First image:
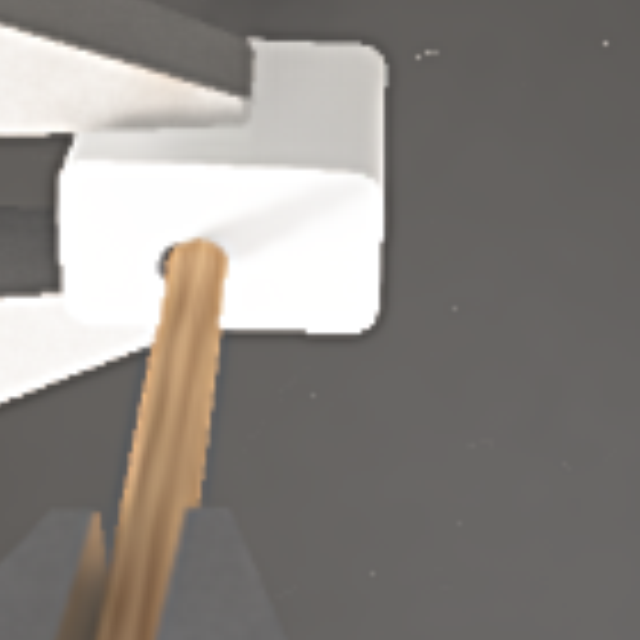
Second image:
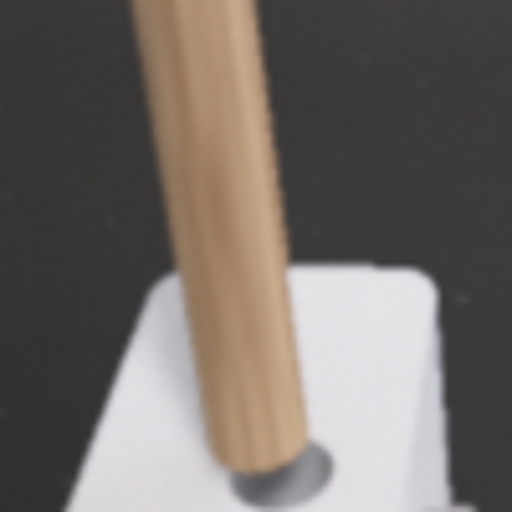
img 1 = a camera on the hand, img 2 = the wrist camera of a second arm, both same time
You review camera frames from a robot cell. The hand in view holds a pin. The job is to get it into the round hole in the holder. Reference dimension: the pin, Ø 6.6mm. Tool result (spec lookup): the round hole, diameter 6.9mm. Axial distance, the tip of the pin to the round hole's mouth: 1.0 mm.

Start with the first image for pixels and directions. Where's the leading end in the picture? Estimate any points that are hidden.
[199, 261]

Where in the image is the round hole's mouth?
[186, 267]

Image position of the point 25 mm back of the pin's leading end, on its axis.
[176, 404]

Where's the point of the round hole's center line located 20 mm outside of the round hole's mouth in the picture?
[162, 381]

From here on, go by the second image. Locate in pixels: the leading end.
[260, 444]

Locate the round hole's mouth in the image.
[281, 472]

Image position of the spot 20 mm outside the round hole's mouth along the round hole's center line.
[249, 223]

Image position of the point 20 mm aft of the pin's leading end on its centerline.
[221, 189]

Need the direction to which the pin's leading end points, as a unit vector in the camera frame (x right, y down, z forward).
[0.02, 0.88, 0.47]

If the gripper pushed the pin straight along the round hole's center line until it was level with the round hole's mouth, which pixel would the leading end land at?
[261, 456]

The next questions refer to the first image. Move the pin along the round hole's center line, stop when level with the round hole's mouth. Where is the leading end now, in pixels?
[200, 256]

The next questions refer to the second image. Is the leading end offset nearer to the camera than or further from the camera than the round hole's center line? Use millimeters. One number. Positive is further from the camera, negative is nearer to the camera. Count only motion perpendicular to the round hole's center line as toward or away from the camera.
2

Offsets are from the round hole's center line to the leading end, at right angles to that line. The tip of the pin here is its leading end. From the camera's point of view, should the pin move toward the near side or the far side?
Toward the near side.

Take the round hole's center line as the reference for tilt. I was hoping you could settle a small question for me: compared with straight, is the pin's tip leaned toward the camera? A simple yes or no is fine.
Yes

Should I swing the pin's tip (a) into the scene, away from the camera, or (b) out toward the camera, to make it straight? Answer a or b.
a
